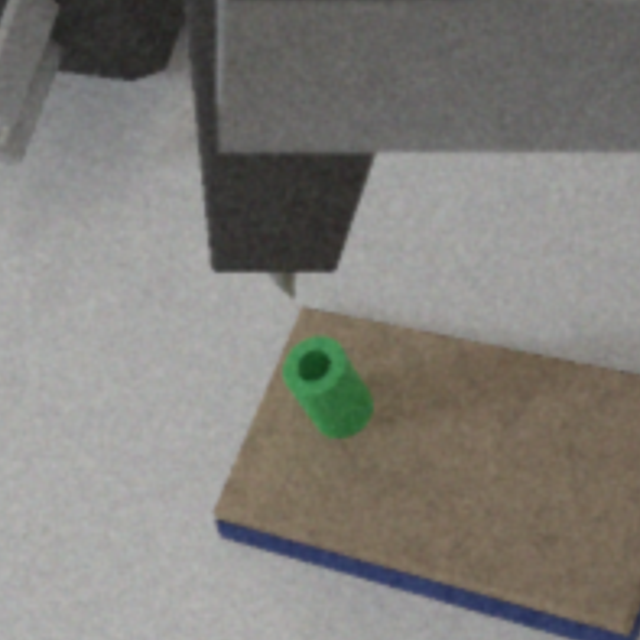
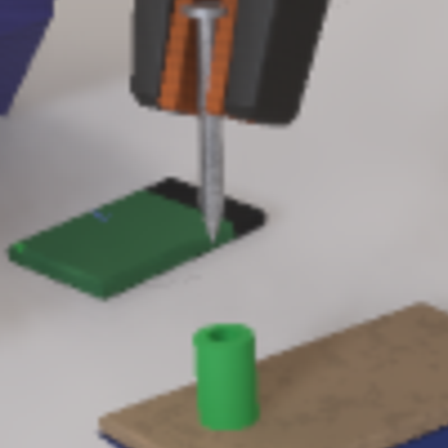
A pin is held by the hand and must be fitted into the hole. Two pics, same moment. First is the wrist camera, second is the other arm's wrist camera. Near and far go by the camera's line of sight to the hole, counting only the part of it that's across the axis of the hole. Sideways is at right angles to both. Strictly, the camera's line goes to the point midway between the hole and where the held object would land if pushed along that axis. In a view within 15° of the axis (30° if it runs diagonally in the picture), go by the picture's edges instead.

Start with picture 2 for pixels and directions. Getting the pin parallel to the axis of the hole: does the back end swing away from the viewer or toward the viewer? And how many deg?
6 deg toward
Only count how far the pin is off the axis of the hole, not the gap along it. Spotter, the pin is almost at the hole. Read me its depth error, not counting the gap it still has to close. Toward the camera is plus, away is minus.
-2.0 mm
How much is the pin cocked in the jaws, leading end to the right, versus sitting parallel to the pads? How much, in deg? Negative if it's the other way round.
2
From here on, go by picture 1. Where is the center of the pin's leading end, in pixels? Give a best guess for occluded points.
[292, 297]
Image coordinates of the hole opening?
[313, 365]
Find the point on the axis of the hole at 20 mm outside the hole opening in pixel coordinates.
[241, 259]
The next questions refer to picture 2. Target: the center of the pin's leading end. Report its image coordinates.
[213, 240]
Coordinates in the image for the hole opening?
[223, 335]
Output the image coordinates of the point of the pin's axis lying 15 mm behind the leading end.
[210, 108]
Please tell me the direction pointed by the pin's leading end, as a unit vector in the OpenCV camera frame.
[0.02, 0.99, 0.12]
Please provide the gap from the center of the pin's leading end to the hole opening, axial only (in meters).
0.0104
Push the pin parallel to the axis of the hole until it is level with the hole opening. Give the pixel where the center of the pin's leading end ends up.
[218, 328]
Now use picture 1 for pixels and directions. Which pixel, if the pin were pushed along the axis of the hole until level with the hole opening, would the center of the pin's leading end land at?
[327, 350]
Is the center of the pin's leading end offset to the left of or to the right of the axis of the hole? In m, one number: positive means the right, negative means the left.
0.0020
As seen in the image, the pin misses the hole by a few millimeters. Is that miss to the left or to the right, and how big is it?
To the right, 2.0 mm
